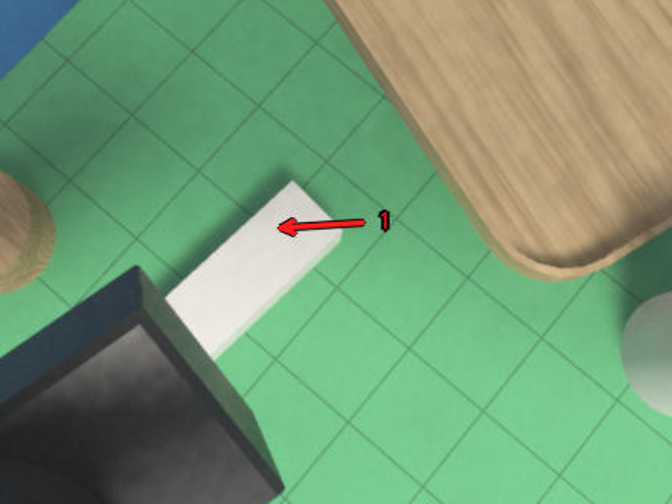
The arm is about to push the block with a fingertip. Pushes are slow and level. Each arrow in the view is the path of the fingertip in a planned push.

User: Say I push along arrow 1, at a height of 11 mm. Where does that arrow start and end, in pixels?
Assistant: From (362, 222) to (281, 227)

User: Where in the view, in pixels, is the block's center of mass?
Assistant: (247, 276)

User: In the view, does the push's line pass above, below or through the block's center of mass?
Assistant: Above it

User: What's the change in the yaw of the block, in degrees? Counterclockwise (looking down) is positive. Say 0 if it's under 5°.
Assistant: 15
